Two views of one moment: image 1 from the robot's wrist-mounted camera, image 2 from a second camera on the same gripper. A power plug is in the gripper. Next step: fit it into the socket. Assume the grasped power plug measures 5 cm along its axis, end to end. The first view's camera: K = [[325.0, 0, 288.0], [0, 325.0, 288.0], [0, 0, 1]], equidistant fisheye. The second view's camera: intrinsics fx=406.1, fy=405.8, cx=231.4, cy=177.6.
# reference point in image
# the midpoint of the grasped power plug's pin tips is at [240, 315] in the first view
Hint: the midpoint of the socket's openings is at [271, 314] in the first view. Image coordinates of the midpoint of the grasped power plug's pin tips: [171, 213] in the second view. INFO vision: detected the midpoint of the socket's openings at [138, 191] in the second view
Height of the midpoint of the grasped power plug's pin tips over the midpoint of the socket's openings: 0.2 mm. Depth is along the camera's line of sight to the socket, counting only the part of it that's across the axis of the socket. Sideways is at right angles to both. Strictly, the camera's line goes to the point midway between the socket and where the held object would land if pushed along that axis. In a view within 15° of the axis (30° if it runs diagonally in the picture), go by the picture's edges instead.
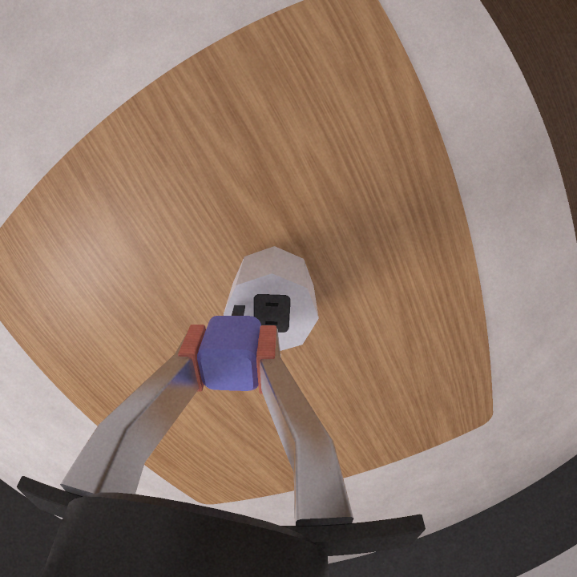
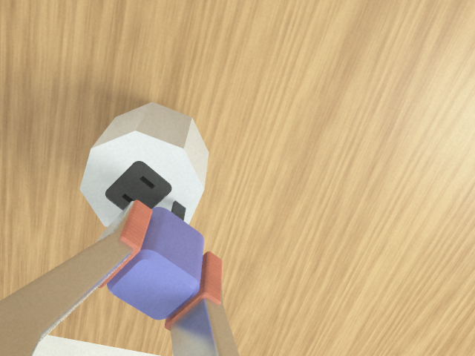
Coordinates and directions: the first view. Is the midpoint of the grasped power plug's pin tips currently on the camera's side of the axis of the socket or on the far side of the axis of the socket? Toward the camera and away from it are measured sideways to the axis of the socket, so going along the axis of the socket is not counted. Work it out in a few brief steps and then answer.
The first view: tip at [240, 315], socket at [271, 314]
The second view: tip at [171, 213], socket at [138, 191]
Let g be the gap along the axis, d the offset away from the first view's camera, and s the offset to the right in the first view
s ≈ -17.6 mm
In the first view it looks 2.1 mm out along the axis: 0.55 g + 0.84 d + 0.07 s = 2.1
In the second view it looks 4.0 mm out along the axis: 0.53 g - 0.76 d - 0.39 s = 4.0
Solving: g = 0.1 mm, d = 3.9 mm
So: Far side
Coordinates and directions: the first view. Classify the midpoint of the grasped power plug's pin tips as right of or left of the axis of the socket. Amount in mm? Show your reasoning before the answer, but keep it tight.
Tip at [240, 315], socket at [271, 314]
Gap along the axis ≈ 0.2 mm
Pushed straight in, it lands at [240, 315]
Its miss has a component of 30.5 px left
Scale that way ≈ 1.73 px/mm
Offset = 30.5 / 1.73 = 17.6 mm
So: 17.6 mm left
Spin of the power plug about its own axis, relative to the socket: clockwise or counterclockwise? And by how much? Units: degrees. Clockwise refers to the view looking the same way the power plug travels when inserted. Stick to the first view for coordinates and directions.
3° counterclockwise
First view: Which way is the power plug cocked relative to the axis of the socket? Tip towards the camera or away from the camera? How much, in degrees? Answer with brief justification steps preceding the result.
If it were straight, the power plug would be seen about 34° from end-on
It's seen about 34° from end-on
Its tail end leans 34 - 34 = 0°
So: 0°
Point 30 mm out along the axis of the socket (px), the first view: [269, 346]
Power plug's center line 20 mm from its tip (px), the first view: [236, 335]
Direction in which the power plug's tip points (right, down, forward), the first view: [0.00, -0.47, 0.88]
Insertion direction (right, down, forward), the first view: [-0.01, -0.48, 0.88]
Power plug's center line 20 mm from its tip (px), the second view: [164, 239]
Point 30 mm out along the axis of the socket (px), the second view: [122, 229]
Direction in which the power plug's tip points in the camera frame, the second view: [0.00, -0.47, 0.88]
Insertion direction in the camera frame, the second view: [0.00, -0.46, 0.89]
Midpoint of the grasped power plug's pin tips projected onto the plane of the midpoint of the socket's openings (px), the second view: [171, 213]
